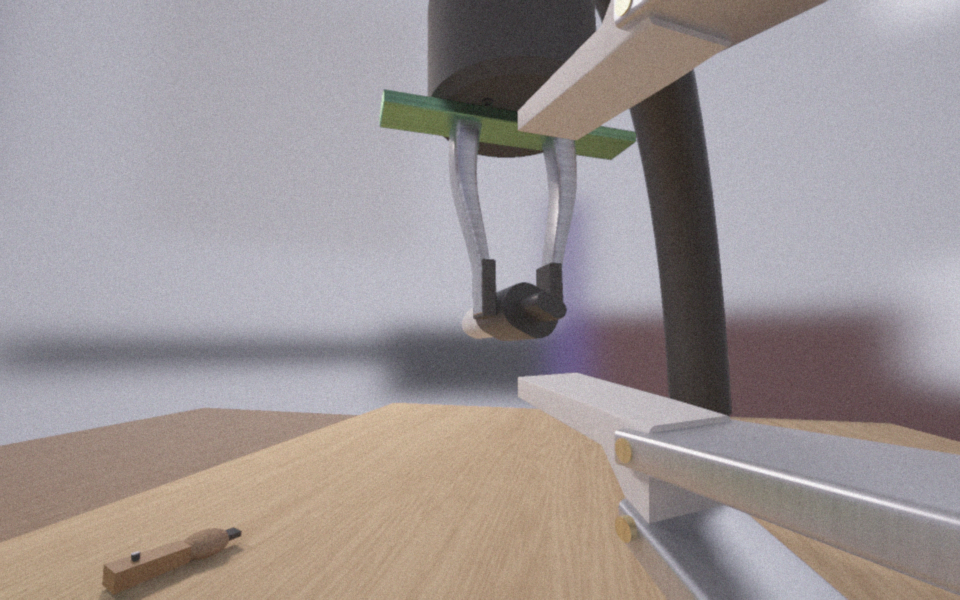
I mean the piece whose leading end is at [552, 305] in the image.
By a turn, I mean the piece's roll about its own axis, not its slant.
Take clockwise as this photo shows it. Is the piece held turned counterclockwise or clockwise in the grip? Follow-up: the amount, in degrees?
Clockwise, 28.2 deg
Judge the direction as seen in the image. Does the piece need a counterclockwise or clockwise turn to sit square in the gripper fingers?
Counterclockwise
